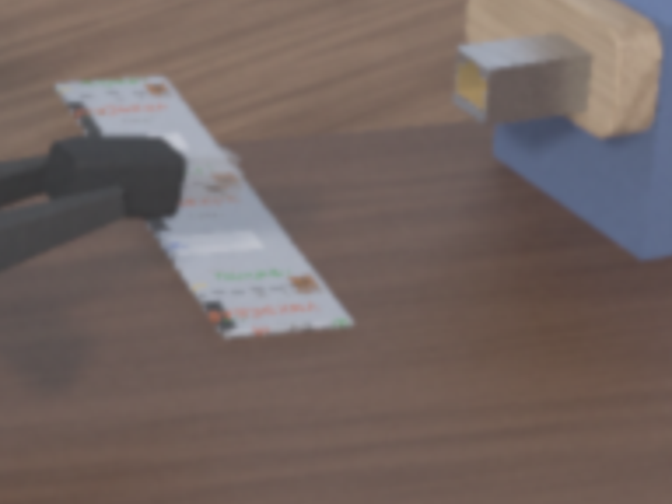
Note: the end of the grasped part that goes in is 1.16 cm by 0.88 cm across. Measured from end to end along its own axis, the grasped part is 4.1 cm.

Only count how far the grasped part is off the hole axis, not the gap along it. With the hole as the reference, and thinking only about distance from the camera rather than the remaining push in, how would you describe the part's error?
Closer to the camera than the target
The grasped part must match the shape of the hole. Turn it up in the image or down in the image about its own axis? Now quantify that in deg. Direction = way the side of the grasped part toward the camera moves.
Unclear from this view: somewhere between 20° up and 11° down. A closer look or another angle would help.
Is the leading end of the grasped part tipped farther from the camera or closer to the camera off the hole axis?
farther
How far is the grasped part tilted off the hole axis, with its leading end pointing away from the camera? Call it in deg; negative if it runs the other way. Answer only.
+4
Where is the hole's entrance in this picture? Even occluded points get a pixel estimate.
(471, 86)
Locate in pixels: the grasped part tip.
(230, 177)
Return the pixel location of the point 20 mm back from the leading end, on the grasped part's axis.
(147, 176)
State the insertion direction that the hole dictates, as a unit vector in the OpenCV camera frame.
[0.87, -0.12, 0.47]
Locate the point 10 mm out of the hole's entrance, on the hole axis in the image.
(433, 91)
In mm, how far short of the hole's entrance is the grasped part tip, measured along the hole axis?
69.6 mm
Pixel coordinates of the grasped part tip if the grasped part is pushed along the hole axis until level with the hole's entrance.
(504, 135)
